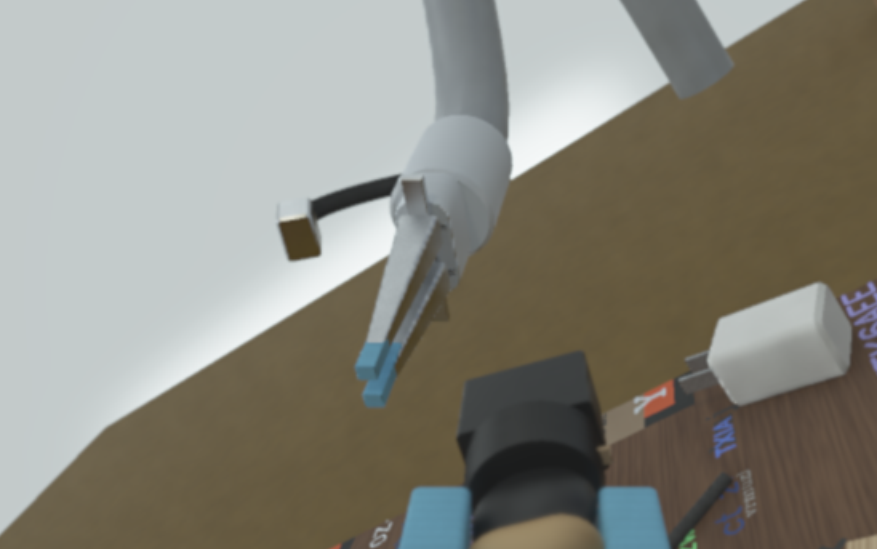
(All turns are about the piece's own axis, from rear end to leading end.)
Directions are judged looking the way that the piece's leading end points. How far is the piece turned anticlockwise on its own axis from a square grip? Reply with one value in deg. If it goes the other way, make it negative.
16
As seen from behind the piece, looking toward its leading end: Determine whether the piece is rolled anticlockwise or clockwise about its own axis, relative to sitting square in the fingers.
Anticlockwise
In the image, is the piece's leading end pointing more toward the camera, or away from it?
Away
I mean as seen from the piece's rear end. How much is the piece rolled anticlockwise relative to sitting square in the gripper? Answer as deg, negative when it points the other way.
16
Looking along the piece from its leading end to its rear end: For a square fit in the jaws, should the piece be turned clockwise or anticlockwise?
Anticlockwise
